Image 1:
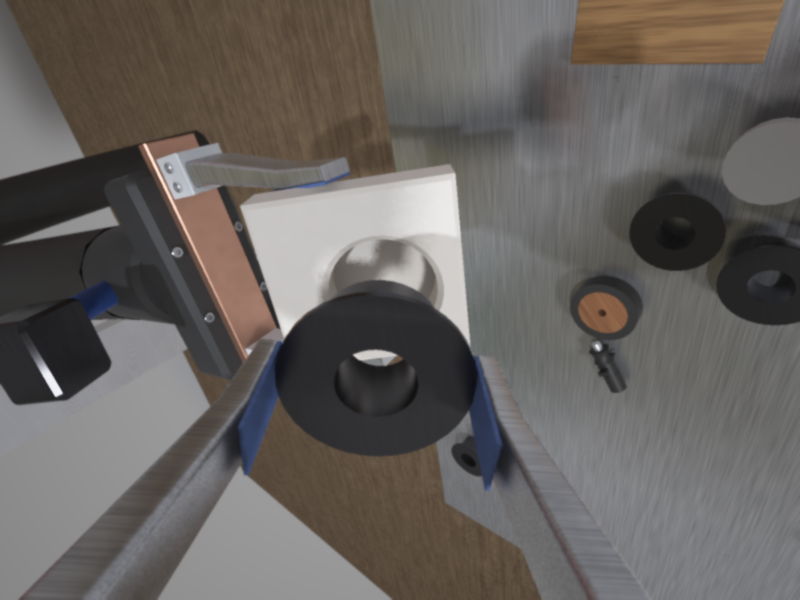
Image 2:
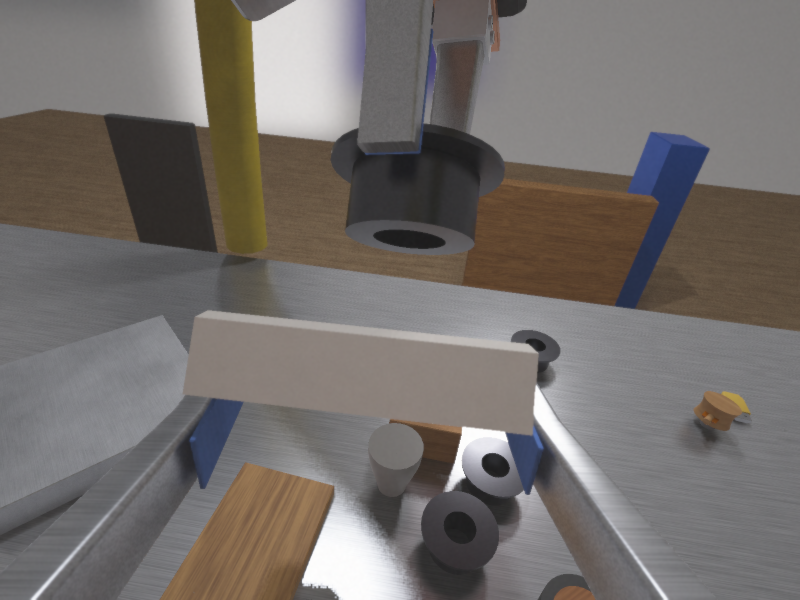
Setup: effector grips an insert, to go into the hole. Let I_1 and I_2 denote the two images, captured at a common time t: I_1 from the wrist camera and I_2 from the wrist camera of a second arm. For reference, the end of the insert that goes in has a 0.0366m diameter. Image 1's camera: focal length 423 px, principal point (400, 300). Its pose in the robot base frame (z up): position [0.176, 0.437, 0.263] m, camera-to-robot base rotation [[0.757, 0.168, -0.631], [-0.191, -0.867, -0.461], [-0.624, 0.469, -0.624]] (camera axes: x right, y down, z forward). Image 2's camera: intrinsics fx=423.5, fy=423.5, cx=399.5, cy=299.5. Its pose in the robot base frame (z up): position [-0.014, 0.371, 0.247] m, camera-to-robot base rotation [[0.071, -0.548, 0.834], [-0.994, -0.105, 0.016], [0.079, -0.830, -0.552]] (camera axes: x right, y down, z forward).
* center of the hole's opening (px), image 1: (383, 293)
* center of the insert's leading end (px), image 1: (380, 336)
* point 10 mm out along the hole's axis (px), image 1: (382, 307)
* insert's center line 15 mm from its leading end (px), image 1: (377, 368)
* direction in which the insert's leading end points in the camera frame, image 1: [0.00, -0.47, 0.88]
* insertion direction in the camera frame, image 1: [0.00, -0.47, 0.88]
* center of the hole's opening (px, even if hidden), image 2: (398, 334)
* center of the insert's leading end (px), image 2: (409, 239)
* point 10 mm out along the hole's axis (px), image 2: (402, 299)
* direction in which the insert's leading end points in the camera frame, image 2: [-0.11, 0.99, -0.10]
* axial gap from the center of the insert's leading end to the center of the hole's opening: 27.0 mm
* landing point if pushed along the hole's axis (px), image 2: (399, 334)
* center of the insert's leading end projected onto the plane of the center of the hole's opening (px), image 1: (383, 294)

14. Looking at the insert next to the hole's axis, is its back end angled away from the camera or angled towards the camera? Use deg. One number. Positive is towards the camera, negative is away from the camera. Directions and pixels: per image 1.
0

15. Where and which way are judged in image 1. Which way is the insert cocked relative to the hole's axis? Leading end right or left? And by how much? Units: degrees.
0°
